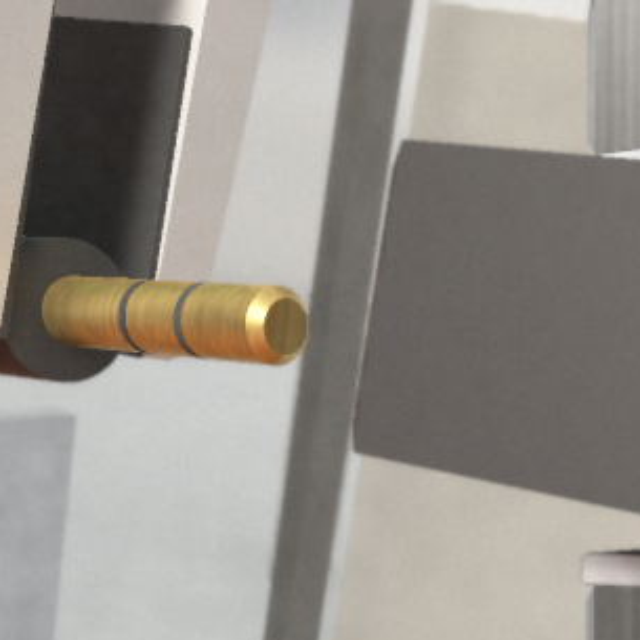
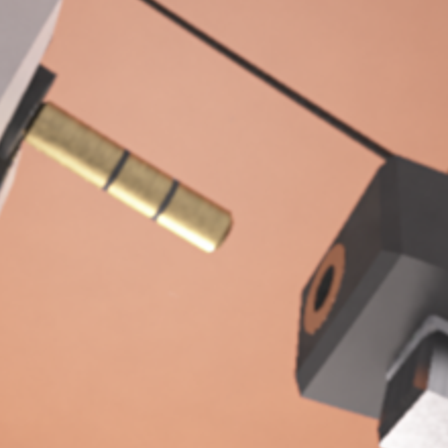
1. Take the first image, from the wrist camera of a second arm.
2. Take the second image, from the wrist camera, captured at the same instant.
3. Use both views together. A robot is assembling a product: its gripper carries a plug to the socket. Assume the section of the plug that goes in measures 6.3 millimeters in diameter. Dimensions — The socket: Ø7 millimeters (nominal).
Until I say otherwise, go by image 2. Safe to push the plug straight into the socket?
Not yet. Swing the plug's rear end 10 degrees down in the image and 4 degrees farther from the camera, pivoting on its tip. Shift the plug 2.2 mm down in the image and 0.7 mm closer to the camera. Then push it straight in.
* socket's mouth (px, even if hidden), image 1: (441, 325)
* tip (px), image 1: (285, 326)
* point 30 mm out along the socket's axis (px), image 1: (140, 277)
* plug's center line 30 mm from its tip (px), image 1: (68, 310)
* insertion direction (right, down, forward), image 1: [0.88, 0.19, -0.43]
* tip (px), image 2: (224, 235)
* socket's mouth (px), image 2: (324, 288)
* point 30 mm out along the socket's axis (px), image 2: (115, 210)
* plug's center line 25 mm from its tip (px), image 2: (63, 137)
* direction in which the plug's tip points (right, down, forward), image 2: [0.84, 0.54, 0.11]
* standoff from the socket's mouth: 15.2 mm
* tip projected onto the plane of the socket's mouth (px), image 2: (328, 272)
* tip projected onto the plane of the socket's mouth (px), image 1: (447, 353)
